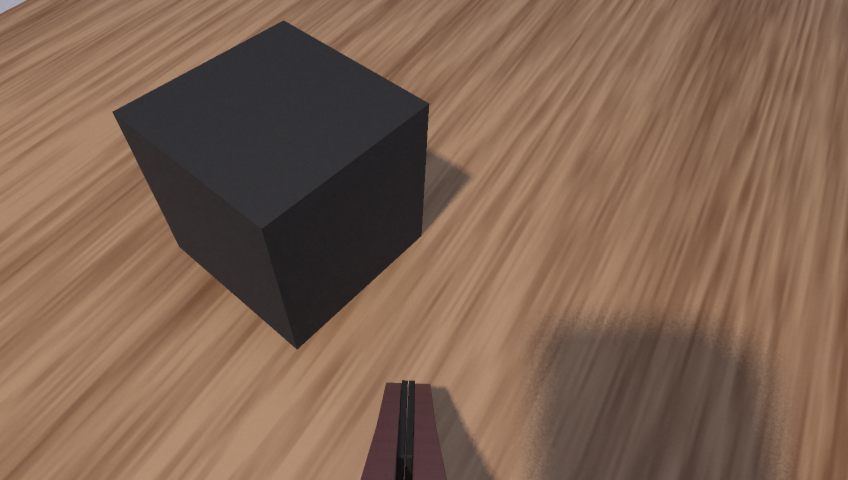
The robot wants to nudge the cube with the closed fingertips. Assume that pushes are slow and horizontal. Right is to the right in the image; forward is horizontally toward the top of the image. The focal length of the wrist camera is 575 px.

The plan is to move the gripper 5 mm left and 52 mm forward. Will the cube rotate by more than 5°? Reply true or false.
true
